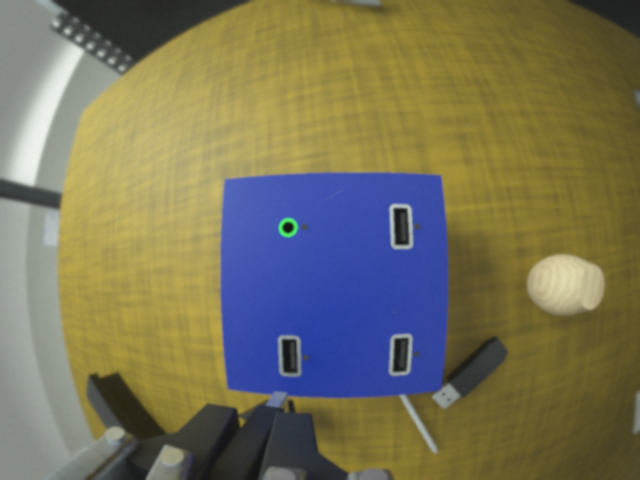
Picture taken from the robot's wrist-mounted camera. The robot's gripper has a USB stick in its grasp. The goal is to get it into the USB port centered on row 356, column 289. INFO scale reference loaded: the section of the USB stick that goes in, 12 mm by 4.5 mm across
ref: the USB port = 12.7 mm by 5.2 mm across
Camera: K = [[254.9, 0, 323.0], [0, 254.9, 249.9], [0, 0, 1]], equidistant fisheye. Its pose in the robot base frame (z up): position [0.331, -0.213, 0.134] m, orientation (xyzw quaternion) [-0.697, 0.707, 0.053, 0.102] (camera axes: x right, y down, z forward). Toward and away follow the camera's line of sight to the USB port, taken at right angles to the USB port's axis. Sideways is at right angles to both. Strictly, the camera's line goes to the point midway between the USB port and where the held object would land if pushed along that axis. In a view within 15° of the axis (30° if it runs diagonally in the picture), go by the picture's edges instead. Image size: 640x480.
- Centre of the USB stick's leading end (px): (281, 406)
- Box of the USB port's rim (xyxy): [281, 338, 297, 373]
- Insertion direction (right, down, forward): [0.05, 0.07, 1.00]
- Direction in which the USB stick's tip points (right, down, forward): [0.10, 0.06, 0.99]
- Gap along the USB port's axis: 6.5 mm
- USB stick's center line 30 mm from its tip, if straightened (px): (256, 464)
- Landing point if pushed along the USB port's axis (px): (285, 398)
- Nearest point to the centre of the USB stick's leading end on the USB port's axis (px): (286, 363)
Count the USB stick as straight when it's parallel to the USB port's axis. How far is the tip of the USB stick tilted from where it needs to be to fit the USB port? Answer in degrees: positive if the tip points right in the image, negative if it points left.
+2.3°
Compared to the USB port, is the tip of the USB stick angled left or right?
Right.
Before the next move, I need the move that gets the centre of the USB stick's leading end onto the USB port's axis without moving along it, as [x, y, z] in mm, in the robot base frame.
[16.6, -2.2, -0.4]
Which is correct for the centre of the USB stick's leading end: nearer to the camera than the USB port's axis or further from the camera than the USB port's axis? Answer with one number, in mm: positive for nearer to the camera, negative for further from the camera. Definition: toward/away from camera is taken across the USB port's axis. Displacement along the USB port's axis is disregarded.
-16.0
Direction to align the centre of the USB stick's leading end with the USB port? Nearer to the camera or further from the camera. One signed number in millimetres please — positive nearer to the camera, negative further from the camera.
16.0
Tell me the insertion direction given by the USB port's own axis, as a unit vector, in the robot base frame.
[0.00, 0.17, -0.99]
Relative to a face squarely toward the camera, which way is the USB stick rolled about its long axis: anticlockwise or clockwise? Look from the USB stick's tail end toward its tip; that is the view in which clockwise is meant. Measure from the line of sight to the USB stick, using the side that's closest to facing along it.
Anticlockwise
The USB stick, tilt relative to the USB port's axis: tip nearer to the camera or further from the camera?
Nearer
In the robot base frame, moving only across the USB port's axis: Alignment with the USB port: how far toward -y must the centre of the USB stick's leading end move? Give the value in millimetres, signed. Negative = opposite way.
2.2
